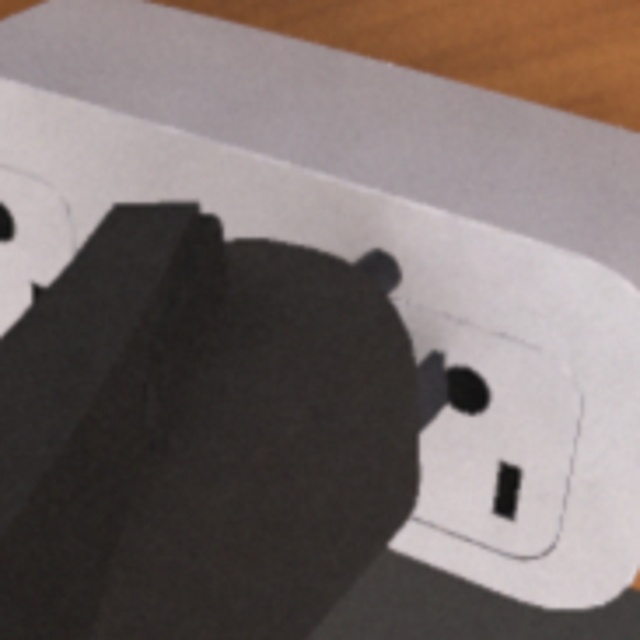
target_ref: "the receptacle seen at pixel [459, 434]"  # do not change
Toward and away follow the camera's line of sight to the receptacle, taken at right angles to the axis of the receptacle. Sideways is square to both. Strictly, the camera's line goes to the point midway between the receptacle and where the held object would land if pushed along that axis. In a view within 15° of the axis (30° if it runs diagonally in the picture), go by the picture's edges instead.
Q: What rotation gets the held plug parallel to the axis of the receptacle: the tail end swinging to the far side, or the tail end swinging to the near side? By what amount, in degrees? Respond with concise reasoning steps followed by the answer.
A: If it were straight, the held plug would be seen about 41° from end-on
It's seen about 40° from end-on
Its tail end leans 41 - 40 = 1° to the near side, so its tip points to the far side
Answer: 1° to the far side
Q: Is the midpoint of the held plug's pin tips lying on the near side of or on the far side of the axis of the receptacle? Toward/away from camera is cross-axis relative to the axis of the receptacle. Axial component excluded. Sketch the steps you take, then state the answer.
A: Tip at (385, 319), receptacle at (459, 434)
Gap along the axis ≈ 3.3 mm
Pushed straight in, it lands at (401, 305)
Its miss has a component of 51.6 px to the near side
Scale that way ≈ 7.11 px/mm
Offset = 51.6 / 7.11 = 7.3 mm
Answer: near side
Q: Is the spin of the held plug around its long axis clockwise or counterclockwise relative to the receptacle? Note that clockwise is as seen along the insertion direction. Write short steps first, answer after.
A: Across its tip, its midline runs from (326, 306) to (447, 333)
Matched to the receptacle, that would run from (326, 299) to (447, 341)
So it's rolled about 7° counterclockwise
Answer: counterclockwise
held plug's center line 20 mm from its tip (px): (282, 413)
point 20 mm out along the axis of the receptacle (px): (369, 537)
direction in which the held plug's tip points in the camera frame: [0.42, -0.46, 0.78]
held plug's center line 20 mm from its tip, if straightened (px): (282, 415)
